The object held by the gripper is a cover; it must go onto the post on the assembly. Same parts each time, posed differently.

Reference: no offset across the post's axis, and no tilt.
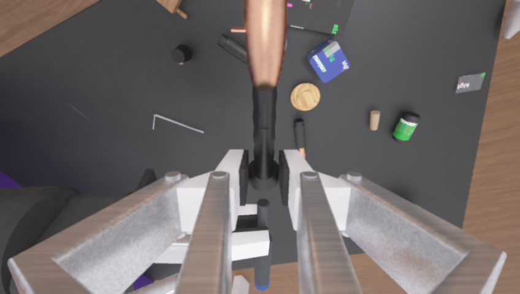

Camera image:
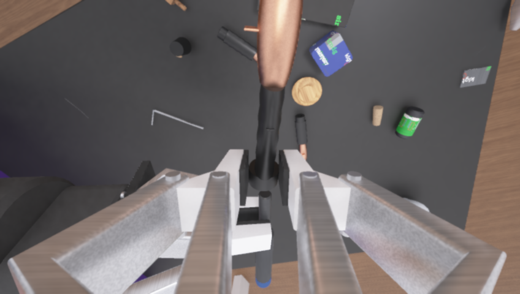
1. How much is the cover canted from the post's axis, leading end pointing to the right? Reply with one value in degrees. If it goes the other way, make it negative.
-4

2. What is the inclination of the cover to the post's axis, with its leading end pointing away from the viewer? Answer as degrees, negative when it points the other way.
0

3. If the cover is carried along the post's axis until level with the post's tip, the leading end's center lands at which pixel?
(262, 192)

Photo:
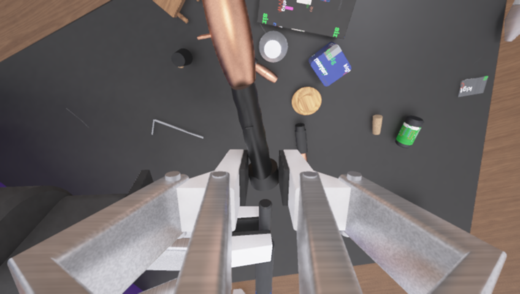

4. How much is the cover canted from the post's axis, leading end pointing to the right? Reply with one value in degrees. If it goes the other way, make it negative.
10

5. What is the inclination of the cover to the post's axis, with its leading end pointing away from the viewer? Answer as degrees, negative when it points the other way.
1

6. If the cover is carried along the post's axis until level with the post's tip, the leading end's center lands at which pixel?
(264, 196)

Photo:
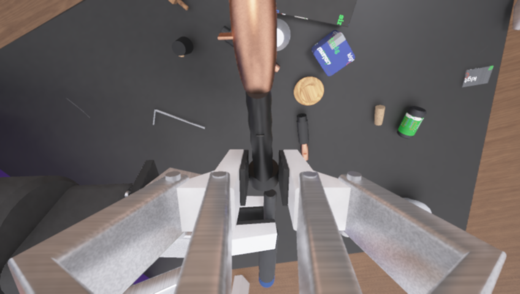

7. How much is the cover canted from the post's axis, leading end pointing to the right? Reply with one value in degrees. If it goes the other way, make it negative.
3

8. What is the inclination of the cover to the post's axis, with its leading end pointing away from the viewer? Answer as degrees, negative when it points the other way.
5

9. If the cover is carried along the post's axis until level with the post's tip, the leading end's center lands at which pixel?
(263, 190)

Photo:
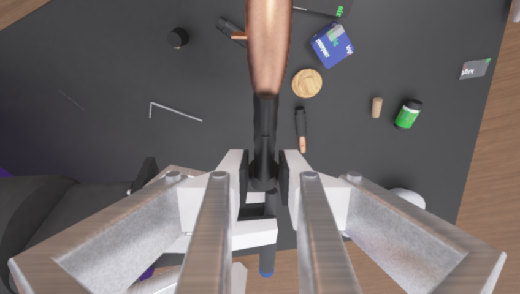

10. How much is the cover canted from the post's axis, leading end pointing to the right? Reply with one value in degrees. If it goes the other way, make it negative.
-1

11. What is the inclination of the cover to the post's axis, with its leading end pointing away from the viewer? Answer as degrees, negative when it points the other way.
3

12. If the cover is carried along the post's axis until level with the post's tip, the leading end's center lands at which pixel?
(263, 190)

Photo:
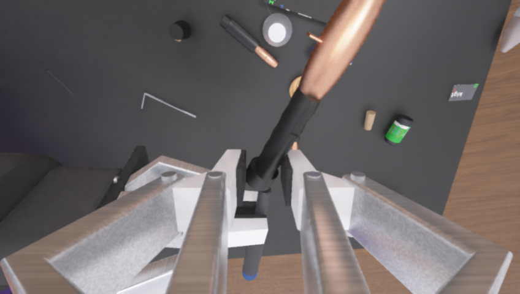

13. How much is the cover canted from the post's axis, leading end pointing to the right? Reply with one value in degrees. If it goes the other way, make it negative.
-17

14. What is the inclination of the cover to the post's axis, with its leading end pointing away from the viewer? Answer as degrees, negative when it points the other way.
-3

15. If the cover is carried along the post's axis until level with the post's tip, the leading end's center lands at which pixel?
(256, 188)
